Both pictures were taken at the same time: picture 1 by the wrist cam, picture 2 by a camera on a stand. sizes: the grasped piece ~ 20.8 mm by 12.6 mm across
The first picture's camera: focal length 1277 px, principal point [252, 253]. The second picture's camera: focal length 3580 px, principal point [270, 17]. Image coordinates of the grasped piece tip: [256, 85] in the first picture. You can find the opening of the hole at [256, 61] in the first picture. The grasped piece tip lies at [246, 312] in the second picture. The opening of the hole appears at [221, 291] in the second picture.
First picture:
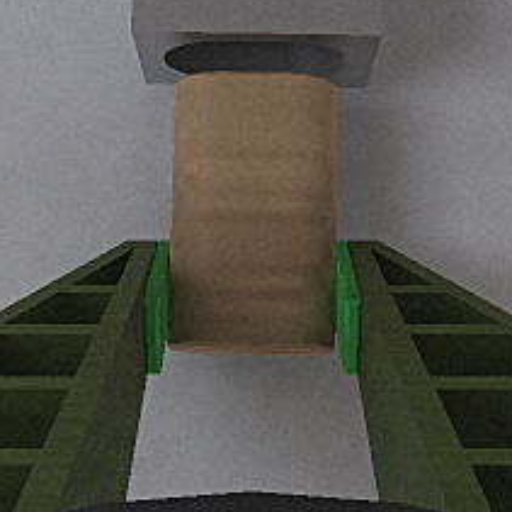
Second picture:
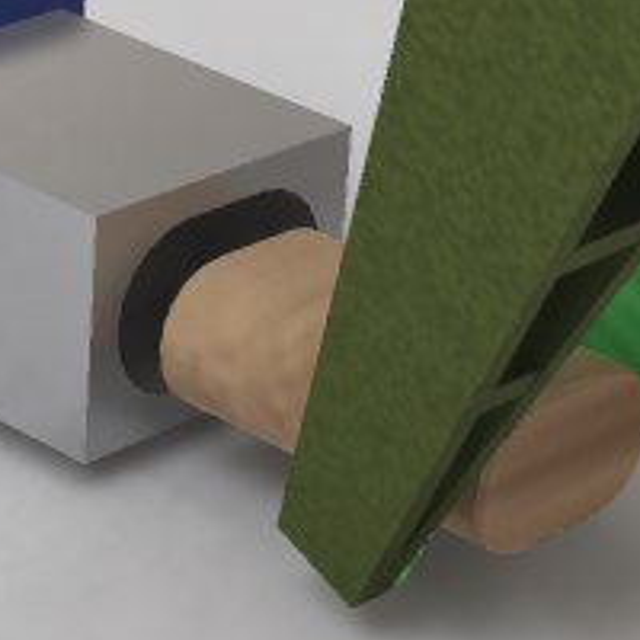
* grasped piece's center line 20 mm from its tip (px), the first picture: [253, 240]
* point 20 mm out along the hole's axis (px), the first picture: [253, 216]
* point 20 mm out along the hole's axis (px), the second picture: [404, 375]
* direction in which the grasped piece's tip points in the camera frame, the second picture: [-0.73, -0.28, 0.63]
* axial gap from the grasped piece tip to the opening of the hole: 2.9 mm
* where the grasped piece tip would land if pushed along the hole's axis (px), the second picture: [220, 300]
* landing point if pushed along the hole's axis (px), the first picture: [256, 63]
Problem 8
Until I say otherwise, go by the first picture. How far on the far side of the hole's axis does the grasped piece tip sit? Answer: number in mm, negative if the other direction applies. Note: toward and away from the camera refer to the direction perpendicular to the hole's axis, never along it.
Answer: 0.8
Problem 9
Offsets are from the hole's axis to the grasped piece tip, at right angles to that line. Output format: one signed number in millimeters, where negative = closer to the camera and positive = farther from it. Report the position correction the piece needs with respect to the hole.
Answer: -0.8
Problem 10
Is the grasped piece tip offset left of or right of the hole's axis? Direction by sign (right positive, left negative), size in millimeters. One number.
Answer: 0.0
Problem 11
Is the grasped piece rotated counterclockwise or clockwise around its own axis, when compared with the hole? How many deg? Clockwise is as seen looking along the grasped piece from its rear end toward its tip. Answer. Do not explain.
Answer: 0°
